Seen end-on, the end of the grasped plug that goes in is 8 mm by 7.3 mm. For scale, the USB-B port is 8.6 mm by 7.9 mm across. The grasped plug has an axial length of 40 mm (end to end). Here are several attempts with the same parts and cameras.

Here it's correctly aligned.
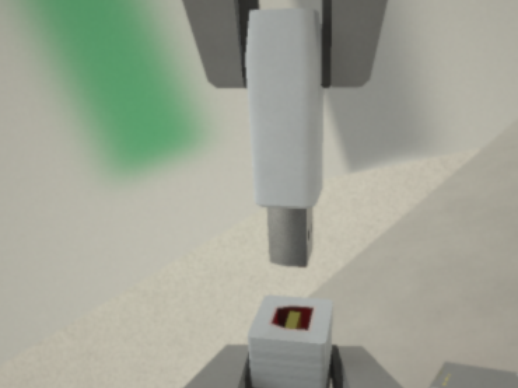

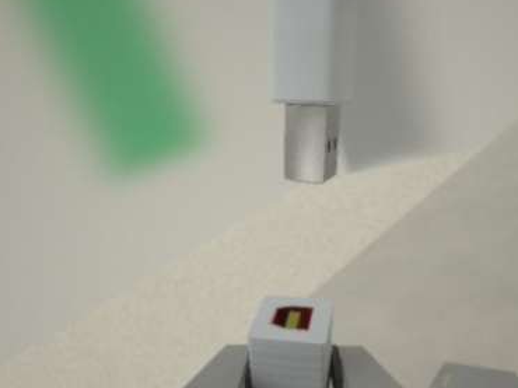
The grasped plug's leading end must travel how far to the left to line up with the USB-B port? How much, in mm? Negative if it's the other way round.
3.6
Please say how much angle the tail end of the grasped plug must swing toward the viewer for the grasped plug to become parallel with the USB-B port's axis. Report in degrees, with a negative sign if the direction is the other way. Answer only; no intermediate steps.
4
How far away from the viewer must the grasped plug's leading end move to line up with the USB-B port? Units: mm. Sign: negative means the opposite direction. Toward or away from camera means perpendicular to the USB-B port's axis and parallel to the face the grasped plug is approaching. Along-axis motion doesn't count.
1.2
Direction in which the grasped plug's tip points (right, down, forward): [-0.01, 0.91, 0.41]

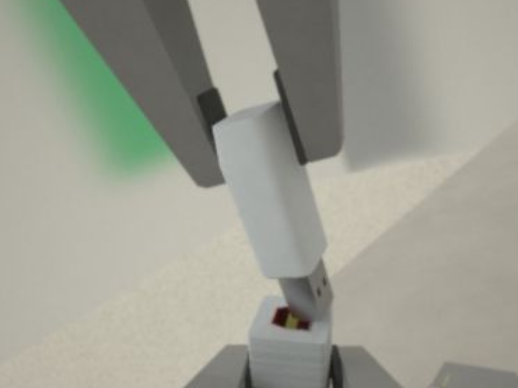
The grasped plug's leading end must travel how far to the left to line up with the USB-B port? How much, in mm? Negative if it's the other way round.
4.2
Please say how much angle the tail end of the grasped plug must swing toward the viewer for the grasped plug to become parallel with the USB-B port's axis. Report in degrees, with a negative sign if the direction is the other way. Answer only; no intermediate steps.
-3
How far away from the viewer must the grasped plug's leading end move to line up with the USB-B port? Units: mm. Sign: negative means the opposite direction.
-0.7
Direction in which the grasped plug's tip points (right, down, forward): [0.29, 0.83, 0.48]

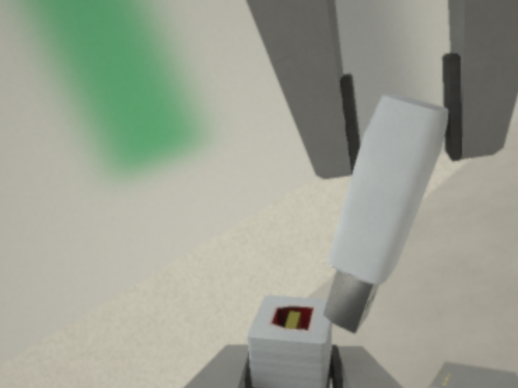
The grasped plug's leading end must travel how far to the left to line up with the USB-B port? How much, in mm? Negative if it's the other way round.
10.5
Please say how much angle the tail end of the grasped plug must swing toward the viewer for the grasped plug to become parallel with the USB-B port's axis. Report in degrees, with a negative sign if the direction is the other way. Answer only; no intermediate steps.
-1
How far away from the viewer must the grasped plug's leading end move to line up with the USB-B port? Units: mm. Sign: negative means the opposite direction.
3.4
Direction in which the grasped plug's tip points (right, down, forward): [-0.21, 0.85, 0.49]

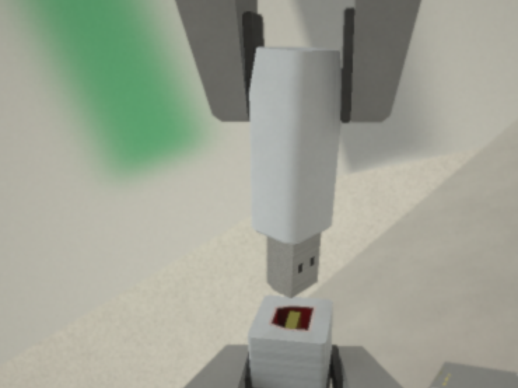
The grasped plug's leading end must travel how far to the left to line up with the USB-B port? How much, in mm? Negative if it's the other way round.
-0.3
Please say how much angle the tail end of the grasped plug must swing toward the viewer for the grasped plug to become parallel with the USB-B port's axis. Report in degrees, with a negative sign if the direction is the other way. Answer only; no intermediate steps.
-2
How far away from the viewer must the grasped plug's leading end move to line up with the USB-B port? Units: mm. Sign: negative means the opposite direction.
1.9
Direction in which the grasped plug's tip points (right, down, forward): [-0.03, 0.86, 0.51]

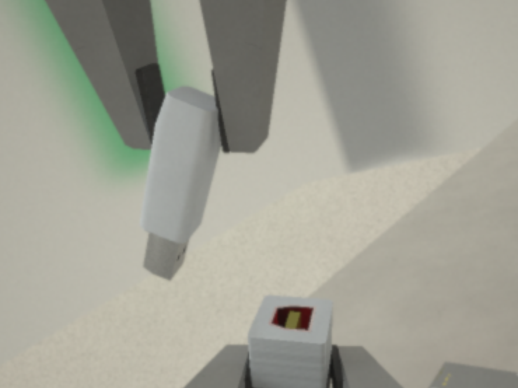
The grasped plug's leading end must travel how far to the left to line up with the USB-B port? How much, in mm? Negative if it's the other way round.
-27.2
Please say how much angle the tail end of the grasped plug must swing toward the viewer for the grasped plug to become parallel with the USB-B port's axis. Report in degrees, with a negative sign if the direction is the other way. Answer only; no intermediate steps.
-11
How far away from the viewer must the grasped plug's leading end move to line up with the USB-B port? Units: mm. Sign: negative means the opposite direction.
-22.0
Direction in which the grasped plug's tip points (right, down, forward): [-0.33, 0.77, 0.55]

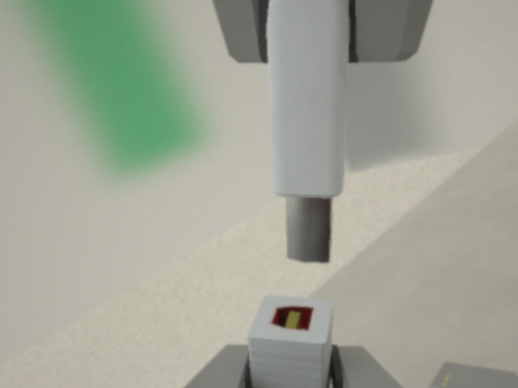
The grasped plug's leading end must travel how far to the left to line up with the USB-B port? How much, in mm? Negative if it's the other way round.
3.5
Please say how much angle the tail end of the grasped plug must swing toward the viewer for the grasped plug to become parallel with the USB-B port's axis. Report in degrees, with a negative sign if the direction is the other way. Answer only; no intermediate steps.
0
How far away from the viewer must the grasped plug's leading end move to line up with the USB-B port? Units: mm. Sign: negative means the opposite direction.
5.8
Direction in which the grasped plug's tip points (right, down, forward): [0.02, 0.88, 0.47]

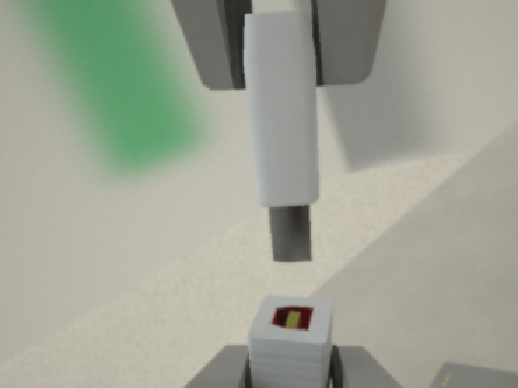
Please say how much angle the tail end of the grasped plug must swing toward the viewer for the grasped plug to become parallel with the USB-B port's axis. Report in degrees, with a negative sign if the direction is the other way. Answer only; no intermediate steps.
-1
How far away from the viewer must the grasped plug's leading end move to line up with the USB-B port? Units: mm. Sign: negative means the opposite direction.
-2.1
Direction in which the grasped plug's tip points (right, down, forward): [0.06, 0.87, 0.49]
